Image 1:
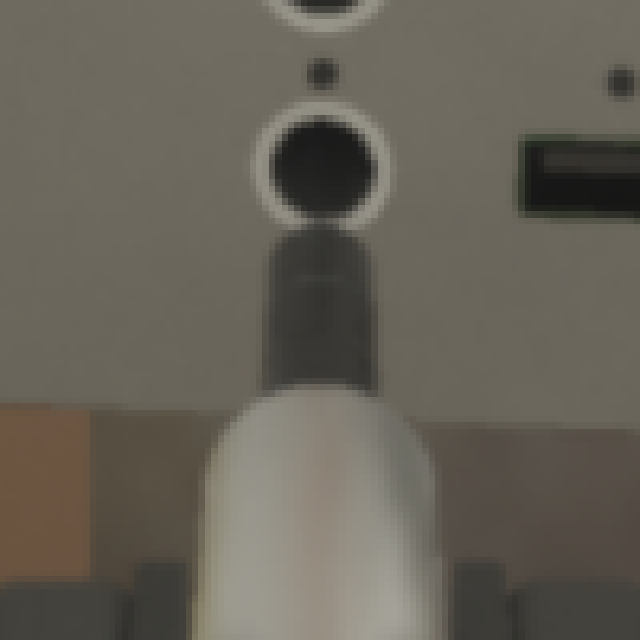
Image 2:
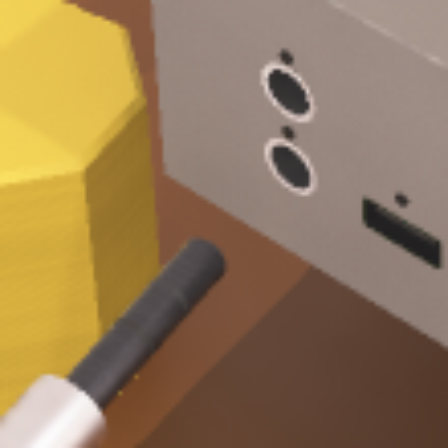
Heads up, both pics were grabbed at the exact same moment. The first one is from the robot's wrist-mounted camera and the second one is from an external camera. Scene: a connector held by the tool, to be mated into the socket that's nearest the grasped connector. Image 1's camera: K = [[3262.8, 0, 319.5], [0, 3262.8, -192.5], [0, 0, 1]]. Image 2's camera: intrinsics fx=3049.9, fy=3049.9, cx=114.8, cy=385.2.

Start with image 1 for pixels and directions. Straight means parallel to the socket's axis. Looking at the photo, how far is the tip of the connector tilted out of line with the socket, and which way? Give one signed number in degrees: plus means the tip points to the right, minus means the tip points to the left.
-7°
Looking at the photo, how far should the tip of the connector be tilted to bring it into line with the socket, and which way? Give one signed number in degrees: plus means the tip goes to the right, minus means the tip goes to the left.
7°
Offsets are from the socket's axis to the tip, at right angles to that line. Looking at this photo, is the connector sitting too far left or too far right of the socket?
It's sitting too far right.
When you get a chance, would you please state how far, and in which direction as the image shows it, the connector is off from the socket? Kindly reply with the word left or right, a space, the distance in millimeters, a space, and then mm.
right 1.9 mm
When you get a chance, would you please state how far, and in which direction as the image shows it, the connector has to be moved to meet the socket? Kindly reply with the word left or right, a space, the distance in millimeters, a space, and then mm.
left 1.9 mm
